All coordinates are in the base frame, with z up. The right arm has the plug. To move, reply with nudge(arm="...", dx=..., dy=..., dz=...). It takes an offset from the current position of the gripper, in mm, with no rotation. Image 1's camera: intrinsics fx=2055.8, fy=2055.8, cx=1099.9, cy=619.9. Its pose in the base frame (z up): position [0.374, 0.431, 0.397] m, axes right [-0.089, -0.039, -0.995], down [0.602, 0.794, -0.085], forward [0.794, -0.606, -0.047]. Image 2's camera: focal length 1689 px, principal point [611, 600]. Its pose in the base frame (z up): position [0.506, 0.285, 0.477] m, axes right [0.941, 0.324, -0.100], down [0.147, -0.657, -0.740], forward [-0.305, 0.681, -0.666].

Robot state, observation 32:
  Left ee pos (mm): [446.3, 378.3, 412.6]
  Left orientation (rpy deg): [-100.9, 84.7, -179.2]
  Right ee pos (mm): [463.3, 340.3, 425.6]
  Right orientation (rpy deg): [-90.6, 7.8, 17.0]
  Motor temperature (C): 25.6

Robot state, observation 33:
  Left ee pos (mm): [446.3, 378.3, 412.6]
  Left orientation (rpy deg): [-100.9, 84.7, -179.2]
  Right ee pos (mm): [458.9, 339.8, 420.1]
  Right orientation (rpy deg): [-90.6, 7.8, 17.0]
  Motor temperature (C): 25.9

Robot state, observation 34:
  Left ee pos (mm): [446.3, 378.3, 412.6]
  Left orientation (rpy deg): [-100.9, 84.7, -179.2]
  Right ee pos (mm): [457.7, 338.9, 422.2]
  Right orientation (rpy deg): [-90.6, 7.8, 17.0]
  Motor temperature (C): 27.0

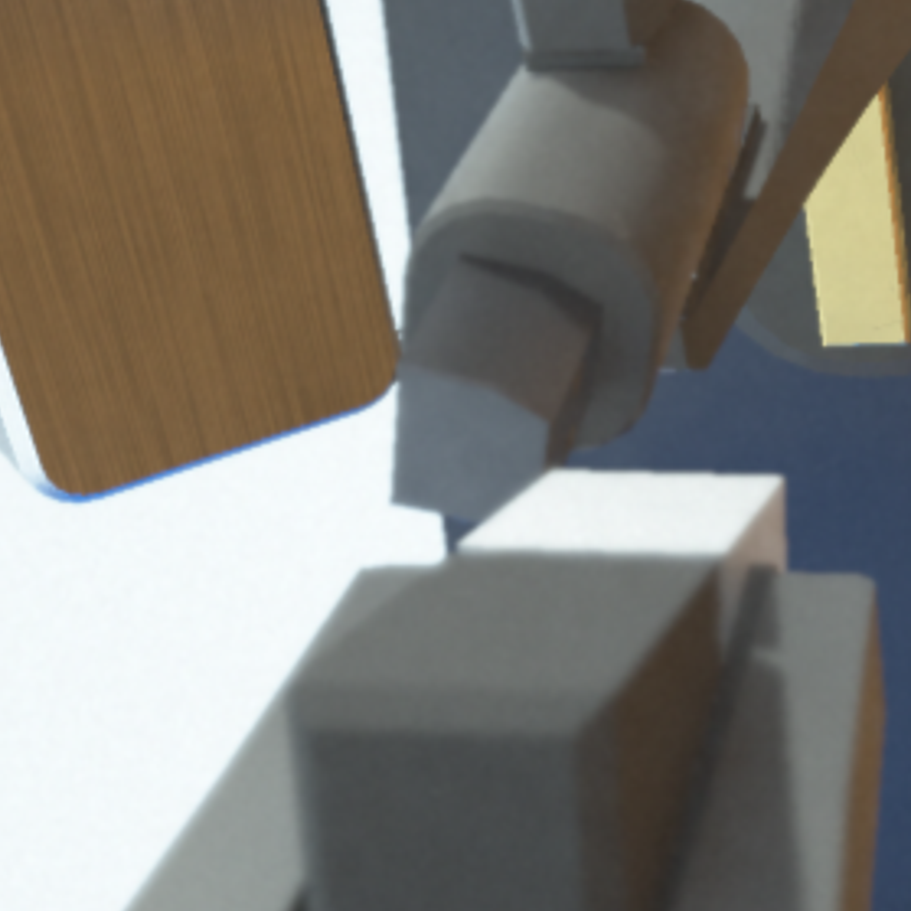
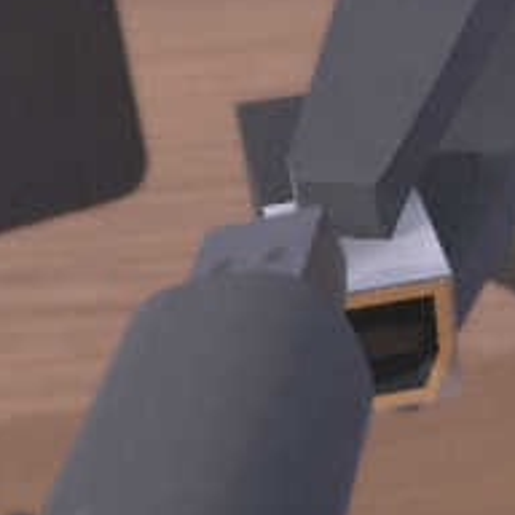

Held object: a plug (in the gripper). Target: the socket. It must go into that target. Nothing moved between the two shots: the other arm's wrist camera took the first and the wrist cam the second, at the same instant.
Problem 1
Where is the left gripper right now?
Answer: [446.3, 378.3, 412.6]
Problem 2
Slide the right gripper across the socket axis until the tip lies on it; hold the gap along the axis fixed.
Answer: nudge(arm="right", dx=3.6, dy=3.3, dz=-10.4)
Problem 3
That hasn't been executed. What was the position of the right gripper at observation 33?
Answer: [458.9, 339.8, 420.1]
